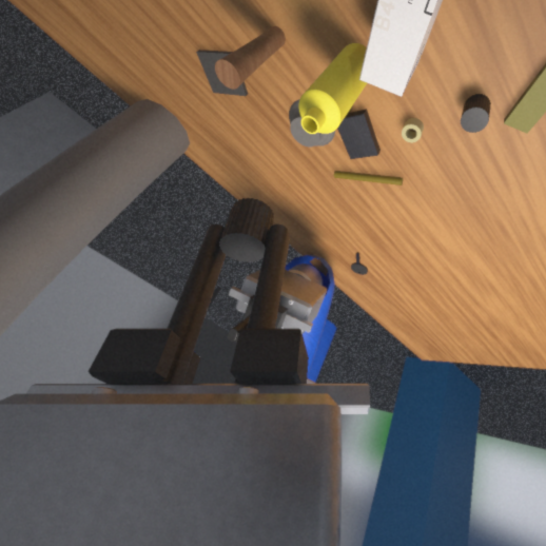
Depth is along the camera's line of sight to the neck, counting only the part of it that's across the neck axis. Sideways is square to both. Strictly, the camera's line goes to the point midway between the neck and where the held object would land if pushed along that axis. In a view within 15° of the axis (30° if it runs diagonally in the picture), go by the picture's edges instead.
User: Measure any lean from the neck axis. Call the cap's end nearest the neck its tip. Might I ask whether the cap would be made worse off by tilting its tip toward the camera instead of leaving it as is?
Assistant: No

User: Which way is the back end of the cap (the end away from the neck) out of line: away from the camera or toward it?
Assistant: Toward it

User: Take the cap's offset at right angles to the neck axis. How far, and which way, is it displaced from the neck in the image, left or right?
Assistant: 3.9 mm right

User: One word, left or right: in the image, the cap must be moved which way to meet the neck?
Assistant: left

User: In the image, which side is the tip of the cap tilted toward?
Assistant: Left

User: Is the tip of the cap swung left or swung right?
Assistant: It's swung left.

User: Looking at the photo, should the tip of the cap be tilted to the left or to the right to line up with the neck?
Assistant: To the right.

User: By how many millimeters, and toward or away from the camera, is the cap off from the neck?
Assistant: 3.2 mm toward the camera.

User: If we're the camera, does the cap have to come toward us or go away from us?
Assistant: away from us
